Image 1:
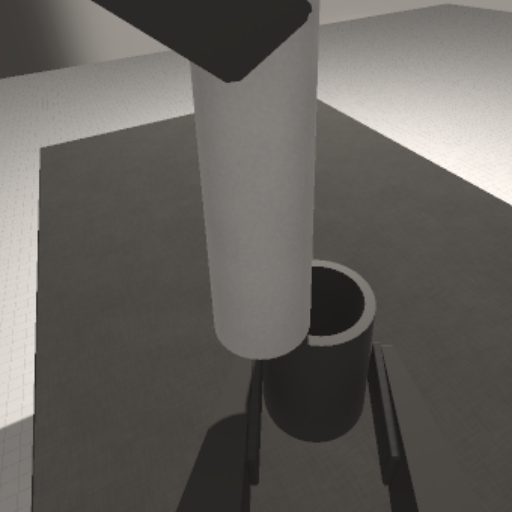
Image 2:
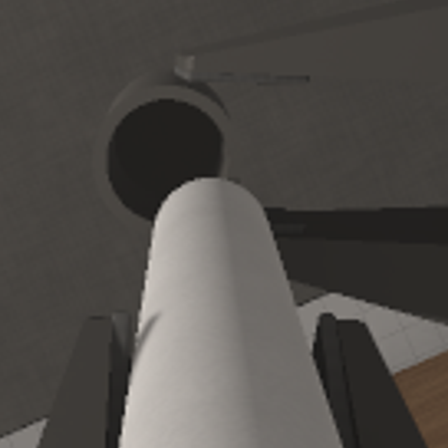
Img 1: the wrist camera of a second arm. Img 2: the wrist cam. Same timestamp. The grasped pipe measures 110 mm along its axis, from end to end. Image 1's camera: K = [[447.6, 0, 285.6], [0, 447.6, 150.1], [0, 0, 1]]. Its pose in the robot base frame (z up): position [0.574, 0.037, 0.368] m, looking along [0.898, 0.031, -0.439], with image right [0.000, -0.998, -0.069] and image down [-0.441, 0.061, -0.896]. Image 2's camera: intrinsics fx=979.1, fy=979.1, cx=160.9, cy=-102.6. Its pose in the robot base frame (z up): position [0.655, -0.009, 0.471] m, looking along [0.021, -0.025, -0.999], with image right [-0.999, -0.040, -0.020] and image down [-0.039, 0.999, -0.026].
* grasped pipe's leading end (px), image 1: [262, 319]
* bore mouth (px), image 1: [317, 298]
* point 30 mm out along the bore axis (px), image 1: [322, 192]
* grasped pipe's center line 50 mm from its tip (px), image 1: [256, 108]
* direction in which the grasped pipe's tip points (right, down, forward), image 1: [0.00, 0.90, 0.43]
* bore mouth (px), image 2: [167, 161]
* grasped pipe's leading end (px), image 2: [211, 237]
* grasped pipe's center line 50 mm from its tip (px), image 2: [219, 332]
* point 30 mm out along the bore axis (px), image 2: [166, 194]
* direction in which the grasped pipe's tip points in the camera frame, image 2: [0.03, 0.09, 1.00]
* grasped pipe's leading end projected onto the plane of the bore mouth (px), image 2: [211, 234]
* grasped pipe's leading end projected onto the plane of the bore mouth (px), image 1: [262, 326]
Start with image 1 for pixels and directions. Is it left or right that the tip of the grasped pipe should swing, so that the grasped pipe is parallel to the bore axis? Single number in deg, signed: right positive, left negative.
0
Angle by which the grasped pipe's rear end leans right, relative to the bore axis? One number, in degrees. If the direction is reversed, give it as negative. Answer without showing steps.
0
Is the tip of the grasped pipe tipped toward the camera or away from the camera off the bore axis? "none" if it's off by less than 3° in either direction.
none
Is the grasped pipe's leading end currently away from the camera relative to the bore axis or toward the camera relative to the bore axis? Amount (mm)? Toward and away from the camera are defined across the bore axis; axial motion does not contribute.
toward, 9 mm
